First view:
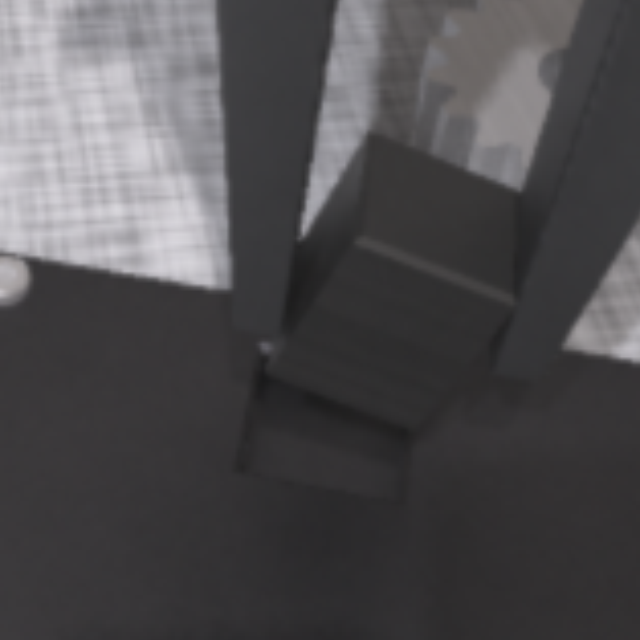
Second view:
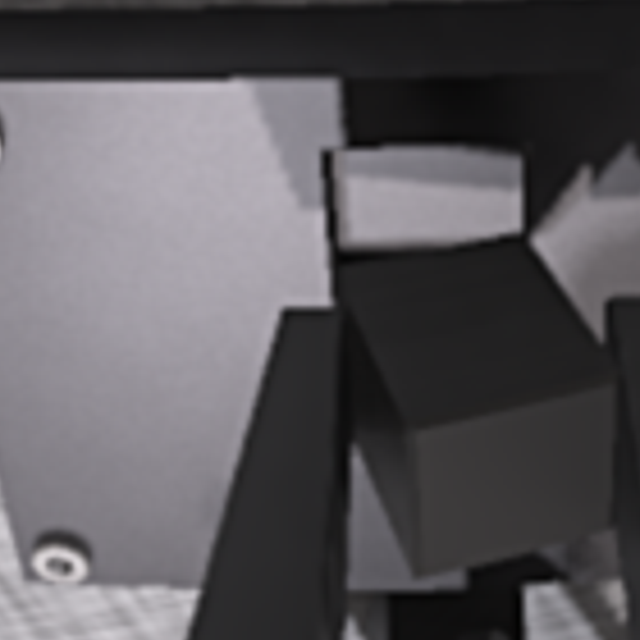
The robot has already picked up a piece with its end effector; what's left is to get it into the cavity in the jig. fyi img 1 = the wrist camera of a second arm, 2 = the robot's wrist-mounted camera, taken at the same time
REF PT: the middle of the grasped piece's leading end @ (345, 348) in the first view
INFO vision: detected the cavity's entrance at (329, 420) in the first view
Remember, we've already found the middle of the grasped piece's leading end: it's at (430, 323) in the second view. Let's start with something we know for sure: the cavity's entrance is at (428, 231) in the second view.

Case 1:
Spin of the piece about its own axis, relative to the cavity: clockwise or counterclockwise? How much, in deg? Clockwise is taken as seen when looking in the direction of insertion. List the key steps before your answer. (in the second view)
Across its leading end, its midline runs from (344, 341) to (514, 305)
Matched to the cavity, that would run from (344, 341) to (514, 305)
So it's rolled about 0°
Final answer: 0 degrees
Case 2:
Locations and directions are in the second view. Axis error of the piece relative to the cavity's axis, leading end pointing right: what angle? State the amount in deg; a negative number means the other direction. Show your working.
Leading end at (430, 323)
20 mm back along its center line: (508, 467)
If it were straight, that would be at (433, 487)
The difference has a component of 75.4 px right
At about 13.16 px/mm, that's 75.4 / 13.16 = 5.7 mm
Its tail end leans asin(5.7 / 20) = 17° that way, so its leading end points left
Final answer: -17
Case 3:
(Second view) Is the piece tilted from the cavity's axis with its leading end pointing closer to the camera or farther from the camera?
Farther
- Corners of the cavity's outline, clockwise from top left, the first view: (264, 347), (413, 374), (400, 498), (240, 468)
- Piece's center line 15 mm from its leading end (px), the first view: (408, 259)
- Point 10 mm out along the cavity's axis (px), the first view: (341, 365)
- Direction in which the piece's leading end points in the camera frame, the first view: [-0.30, 0.61, 0.74]
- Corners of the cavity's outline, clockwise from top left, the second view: (327, 155), (524, 149), (523, 301), (338, 306)
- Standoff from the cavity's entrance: 13.2 mm
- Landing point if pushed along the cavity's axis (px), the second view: (429, 233)
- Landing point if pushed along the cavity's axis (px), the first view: (329, 421)
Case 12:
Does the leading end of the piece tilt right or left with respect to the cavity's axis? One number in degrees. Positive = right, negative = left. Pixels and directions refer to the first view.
-17
